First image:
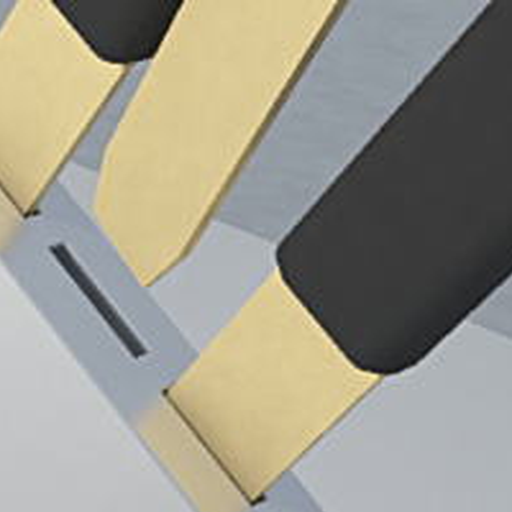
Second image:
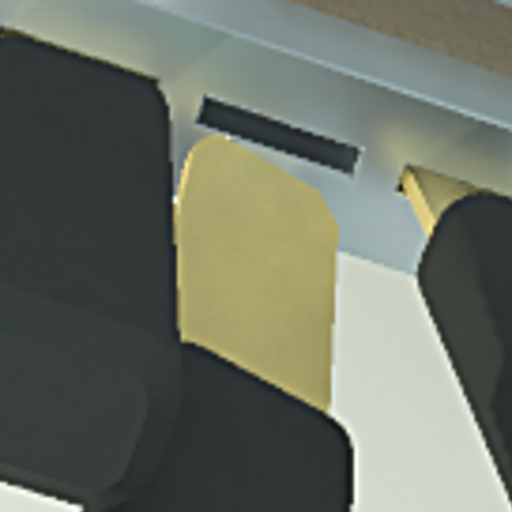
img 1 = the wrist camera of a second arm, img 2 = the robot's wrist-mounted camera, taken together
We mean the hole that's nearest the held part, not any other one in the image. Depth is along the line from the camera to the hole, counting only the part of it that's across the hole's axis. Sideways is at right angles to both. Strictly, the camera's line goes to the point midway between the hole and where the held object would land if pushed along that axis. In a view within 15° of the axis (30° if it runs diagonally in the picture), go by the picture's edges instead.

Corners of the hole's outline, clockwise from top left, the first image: (49, 248), (65, 243), (150, 351), (135, 357)
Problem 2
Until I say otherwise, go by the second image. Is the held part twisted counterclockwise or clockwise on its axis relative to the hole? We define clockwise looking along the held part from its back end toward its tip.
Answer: Clockwise
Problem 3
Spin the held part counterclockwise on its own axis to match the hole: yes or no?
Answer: Yes
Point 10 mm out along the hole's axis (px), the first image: (142, 244)
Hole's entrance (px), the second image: (279, 136)
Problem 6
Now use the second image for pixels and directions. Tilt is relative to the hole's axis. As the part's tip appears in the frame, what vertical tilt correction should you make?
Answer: Tip tilted down
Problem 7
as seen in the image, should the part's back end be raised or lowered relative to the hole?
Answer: it should be raised.
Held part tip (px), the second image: (266, 166)
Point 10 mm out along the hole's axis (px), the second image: (285, 158)
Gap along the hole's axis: 8.5 mm
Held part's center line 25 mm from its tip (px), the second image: (253, 257)
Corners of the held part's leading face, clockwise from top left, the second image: (216, 132), (320, 191), (315, 199), (212, 140)
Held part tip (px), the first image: (120, 248)
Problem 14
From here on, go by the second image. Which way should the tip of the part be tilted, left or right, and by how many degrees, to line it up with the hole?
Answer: Left, 5 degrees
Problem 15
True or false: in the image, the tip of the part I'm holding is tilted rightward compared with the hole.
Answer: True
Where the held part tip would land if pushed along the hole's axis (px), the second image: (262, 147)
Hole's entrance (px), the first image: (99, 299)
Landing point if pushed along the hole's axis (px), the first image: (84, 294)
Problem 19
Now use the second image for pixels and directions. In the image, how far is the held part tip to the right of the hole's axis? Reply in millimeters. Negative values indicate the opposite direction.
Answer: -1.7
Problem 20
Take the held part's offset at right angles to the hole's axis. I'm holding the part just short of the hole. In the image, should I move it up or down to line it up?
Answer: up
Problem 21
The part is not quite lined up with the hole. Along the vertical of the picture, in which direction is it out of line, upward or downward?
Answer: Downward
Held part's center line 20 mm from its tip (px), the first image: (191, 125)
